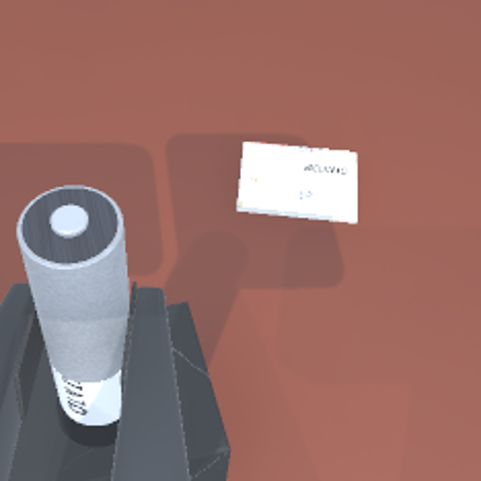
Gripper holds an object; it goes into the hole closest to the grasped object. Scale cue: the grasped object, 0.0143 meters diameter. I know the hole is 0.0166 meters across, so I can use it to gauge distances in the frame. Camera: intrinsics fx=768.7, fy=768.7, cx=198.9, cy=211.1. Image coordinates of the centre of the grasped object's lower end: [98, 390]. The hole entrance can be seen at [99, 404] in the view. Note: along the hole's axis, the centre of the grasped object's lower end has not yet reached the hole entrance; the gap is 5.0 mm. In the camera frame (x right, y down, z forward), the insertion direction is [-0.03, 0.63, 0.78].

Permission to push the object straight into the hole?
Yes. It's lined up and straight, so slide it straight in.

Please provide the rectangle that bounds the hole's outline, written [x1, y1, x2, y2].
[55, 365, 143, 447]

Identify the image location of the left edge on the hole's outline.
[55, 414]

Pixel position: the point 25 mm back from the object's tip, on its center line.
[86, 320]

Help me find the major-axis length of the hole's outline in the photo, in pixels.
89

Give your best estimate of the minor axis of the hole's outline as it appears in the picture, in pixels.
80

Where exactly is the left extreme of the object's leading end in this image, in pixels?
[59, 398]

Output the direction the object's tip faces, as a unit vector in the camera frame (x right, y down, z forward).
[-0.03, 0.63, 0.78]

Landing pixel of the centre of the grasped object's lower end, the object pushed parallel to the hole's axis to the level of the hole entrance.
[100, 401]
